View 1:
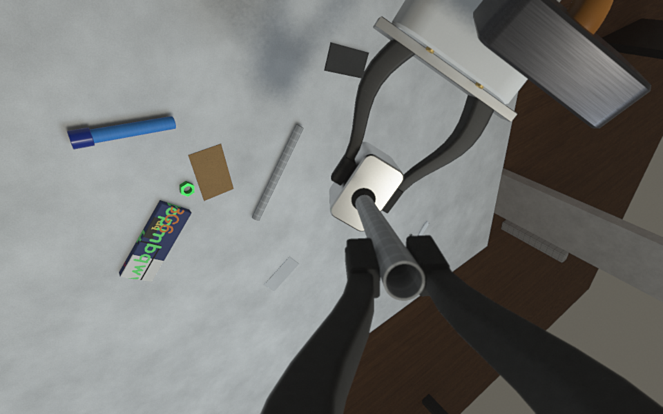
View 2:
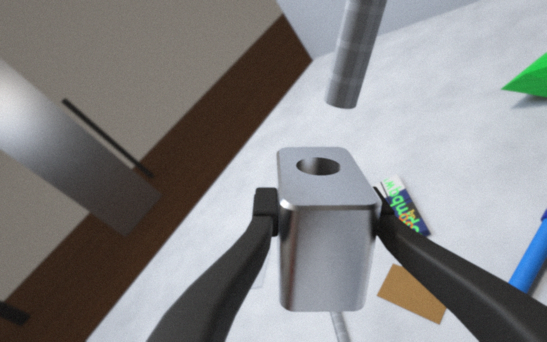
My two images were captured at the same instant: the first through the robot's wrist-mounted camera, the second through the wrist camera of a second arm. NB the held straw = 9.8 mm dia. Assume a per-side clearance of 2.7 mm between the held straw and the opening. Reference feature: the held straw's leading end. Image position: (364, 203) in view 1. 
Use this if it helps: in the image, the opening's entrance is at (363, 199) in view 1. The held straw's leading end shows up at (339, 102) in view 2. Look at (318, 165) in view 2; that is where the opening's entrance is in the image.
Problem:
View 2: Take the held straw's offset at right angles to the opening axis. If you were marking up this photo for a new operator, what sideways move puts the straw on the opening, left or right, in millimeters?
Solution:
Left, 5.2 mm
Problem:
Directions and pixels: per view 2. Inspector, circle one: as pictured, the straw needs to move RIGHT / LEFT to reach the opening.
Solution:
Left
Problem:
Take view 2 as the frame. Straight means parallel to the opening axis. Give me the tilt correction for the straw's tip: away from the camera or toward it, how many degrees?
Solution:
Toward the camera, 7°
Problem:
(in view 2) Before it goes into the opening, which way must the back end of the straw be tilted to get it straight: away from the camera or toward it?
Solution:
The back end must be tilted 7° away from the camera.
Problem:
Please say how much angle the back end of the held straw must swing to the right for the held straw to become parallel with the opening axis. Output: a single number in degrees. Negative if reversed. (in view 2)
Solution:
-9
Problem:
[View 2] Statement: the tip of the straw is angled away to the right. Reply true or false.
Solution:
false
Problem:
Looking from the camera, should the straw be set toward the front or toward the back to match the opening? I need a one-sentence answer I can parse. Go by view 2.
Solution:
It should be set toward the back.
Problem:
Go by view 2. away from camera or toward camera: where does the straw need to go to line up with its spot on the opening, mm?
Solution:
away from camera, 2.7 mm
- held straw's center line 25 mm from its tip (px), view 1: (368, 211)
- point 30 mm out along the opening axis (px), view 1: (369, 218)
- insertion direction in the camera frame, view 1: [-0.01, -0.35, 0.94]
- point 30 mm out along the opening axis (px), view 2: (324, 74)
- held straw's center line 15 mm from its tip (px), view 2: (353, 50)
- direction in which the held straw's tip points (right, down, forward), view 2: [-0.13, 0.83, 0.55]
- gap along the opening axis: 22.3 mm
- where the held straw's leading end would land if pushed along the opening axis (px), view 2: (333, 170)
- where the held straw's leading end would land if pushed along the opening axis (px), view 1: (360, 191)
